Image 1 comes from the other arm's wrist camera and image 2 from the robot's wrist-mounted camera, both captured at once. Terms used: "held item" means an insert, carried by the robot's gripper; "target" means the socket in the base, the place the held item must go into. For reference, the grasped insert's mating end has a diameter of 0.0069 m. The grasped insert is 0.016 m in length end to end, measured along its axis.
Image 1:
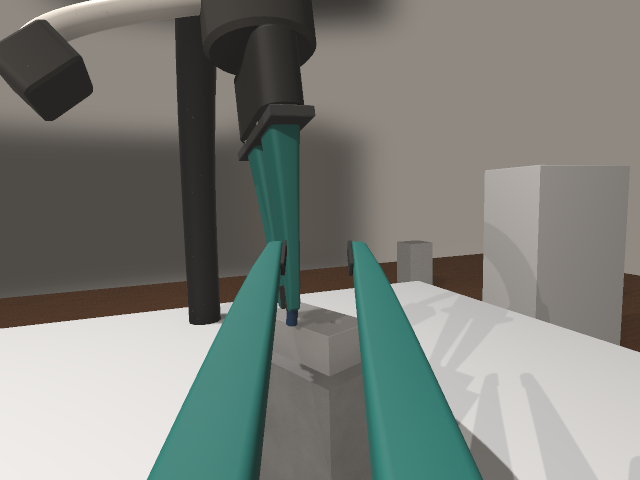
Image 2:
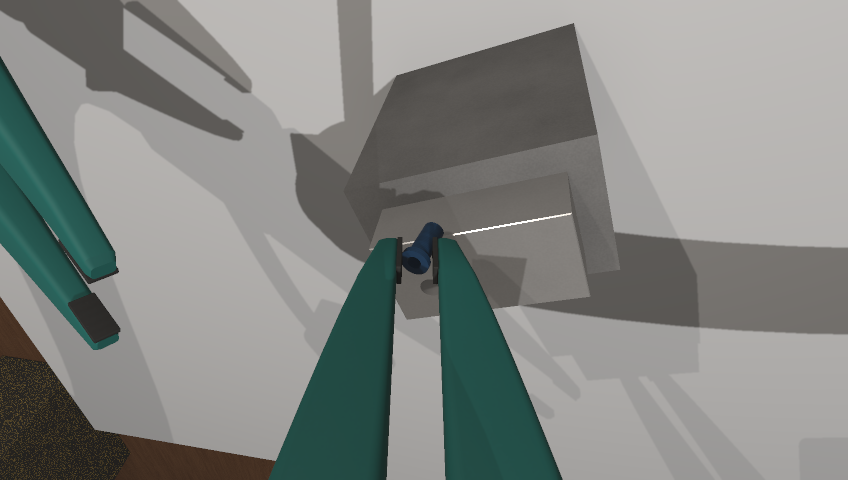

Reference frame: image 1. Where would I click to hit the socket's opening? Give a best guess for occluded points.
x=336, y=321
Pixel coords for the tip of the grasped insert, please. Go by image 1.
x=291, y=323
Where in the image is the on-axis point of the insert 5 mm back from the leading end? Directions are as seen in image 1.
x=292, y=316
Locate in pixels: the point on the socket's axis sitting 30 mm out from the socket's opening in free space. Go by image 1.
x=335, y=275
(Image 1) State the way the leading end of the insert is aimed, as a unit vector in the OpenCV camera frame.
[-0.07, 0.94, 0.32]
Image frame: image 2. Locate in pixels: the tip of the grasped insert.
x=433, y=230
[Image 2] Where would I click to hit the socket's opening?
x=431, y=287
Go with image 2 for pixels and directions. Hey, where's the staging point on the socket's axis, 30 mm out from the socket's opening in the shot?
x=418, y=354
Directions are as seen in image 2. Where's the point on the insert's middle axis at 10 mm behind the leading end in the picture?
x=422, y=249
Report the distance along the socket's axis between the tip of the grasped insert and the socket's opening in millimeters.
3 mm
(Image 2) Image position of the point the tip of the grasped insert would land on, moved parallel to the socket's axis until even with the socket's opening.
x=435, y=225
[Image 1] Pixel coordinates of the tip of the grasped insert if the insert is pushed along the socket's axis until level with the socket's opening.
x=291, y=328
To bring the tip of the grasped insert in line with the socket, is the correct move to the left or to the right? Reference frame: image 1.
right
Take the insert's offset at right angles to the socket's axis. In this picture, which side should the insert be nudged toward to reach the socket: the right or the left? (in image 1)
It should be nudged toward the right.
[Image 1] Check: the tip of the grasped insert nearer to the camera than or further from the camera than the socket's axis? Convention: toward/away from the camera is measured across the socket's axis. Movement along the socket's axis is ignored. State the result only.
nearer
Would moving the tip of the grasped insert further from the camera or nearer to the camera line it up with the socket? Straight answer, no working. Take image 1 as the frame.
further
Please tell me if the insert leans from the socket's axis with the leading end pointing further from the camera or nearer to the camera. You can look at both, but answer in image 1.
further
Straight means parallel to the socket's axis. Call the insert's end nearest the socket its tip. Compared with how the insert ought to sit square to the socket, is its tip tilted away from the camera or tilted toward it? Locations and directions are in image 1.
Away from the camera
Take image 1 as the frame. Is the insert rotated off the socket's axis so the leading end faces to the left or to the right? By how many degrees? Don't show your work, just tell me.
5 degrees left
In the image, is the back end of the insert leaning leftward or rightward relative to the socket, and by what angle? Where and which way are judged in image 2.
Leftward, 14°
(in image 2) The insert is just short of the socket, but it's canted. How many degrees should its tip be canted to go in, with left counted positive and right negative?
+14°
